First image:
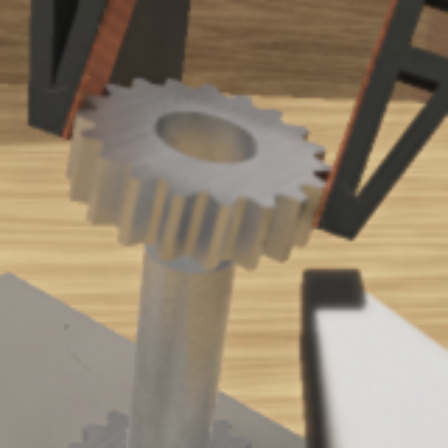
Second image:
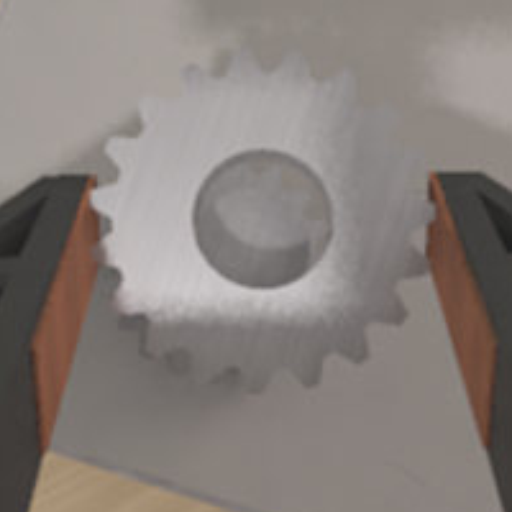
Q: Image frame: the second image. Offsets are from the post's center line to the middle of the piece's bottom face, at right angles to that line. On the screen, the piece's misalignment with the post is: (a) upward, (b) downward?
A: (a) upward
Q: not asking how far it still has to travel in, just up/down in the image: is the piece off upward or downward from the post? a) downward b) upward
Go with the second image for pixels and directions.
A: b
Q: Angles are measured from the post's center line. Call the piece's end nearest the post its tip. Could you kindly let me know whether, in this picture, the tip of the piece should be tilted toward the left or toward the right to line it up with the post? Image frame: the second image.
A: The tip should be tilted toward the left.
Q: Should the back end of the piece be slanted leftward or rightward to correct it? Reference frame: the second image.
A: It should be slanted rightward.
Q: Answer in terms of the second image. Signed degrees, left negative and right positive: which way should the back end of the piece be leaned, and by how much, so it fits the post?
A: +6.6°
